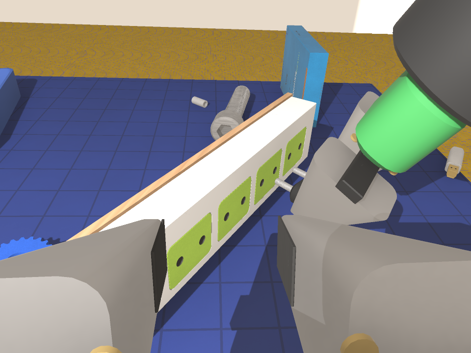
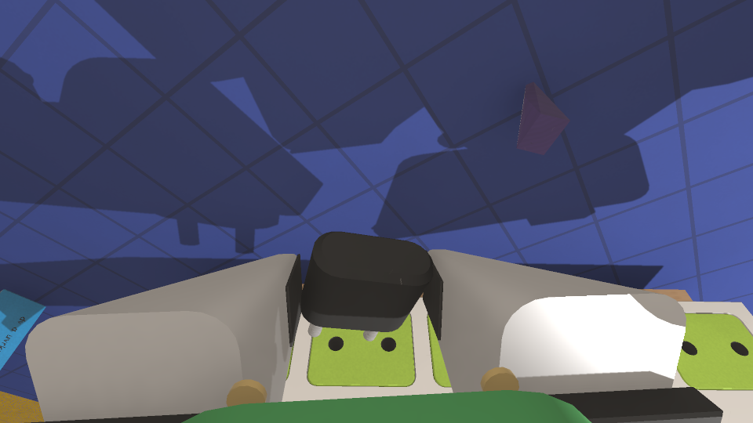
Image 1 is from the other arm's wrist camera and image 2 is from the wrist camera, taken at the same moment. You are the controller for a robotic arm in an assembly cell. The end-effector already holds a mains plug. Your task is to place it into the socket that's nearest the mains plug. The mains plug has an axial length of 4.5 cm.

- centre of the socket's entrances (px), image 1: (268, 176)
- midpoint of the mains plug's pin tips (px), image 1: (285, 174)
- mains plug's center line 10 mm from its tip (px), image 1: (296, 181)
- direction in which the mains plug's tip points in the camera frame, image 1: [-0.69, -0.41, 0.59]
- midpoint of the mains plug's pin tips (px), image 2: (341, 333)
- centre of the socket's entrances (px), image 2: (362, 343)
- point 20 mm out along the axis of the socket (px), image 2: (362, 314)
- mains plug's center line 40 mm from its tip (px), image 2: (372, 264)
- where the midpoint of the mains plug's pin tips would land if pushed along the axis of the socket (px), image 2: (342, 346)
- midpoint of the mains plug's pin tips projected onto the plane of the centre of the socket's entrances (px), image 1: (273, 170)

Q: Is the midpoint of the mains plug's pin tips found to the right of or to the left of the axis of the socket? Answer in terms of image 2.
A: left

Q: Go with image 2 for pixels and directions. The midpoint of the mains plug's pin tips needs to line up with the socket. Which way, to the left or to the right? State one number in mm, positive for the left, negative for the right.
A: -7

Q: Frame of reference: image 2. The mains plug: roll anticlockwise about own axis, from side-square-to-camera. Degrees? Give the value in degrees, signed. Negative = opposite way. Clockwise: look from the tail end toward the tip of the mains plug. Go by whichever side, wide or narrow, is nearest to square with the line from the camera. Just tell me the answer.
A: 21.9

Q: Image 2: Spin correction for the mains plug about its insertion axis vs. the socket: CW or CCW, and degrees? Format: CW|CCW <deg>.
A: CW 3.4

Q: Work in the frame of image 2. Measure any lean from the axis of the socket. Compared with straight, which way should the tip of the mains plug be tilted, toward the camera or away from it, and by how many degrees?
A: Toward the camera, 1.8°

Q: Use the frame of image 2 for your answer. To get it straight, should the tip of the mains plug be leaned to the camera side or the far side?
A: Lean it 1.8° to the camera side.

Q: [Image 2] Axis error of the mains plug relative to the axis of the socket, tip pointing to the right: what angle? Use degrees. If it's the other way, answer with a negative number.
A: -14.0

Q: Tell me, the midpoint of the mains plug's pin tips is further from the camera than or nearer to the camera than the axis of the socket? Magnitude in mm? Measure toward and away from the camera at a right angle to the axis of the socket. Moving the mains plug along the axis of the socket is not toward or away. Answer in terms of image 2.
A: nearer, 1 mm

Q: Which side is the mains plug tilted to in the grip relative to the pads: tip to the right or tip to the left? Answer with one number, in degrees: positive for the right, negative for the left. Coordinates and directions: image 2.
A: -14.0
